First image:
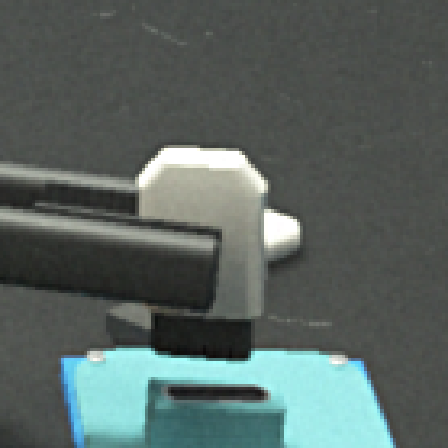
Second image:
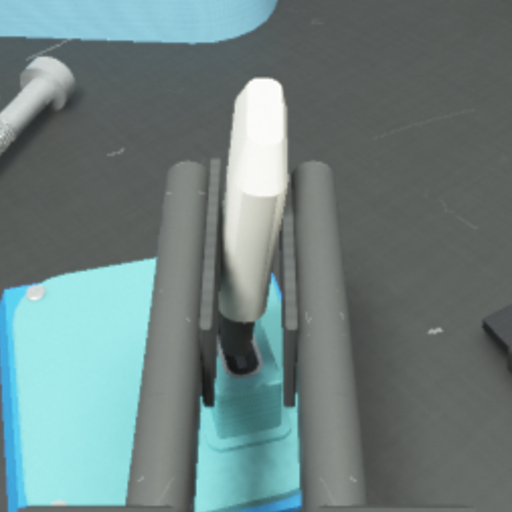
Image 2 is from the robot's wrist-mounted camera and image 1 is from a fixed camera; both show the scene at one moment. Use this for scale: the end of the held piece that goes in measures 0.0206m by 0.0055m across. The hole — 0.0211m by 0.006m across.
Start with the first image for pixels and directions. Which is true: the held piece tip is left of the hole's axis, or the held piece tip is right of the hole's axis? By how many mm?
Left, 4 mm
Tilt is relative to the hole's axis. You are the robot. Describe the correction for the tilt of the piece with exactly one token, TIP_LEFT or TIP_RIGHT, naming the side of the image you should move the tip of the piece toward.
TIP_LEFT
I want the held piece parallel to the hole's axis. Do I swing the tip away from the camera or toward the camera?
Toward
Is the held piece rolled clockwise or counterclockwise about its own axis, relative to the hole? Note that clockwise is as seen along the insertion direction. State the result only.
Clockwise
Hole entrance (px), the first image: [216, 392]
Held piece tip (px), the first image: [201, 352]
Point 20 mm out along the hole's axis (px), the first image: [224, 309]
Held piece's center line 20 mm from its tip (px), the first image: [201, 272]
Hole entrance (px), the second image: [232, 332]
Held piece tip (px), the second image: [236, 310]
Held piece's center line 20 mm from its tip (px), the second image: [247, 234]
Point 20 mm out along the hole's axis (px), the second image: [231, 254]
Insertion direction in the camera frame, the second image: [0.00, 0.83, 0.56]
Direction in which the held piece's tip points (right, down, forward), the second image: [-0.11, 0.78, 0.61]
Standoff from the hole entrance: 10 mm
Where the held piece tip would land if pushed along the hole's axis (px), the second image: [237, 347]
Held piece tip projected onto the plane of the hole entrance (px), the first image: [198, 392]
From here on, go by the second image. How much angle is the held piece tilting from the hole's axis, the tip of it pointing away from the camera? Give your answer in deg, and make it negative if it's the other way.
4
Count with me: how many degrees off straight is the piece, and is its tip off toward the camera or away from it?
4 degrees, away from the camera.
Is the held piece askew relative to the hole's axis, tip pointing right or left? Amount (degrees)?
Left, 6°
